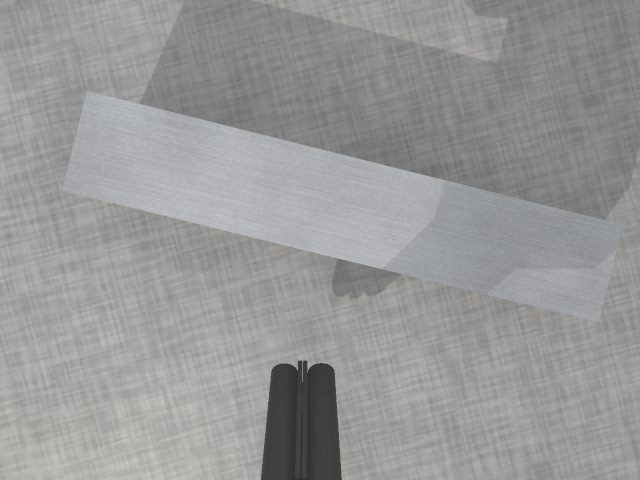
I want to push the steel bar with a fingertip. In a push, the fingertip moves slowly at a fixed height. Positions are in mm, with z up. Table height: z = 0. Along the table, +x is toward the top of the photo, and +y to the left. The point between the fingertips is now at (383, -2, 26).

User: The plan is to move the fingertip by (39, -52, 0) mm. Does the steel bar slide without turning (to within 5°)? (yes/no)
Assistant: no

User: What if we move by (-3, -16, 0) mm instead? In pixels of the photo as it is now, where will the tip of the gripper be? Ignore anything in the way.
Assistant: (361, 389)

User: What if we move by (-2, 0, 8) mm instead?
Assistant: (302, 398)

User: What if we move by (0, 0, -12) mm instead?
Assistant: (303, 368)
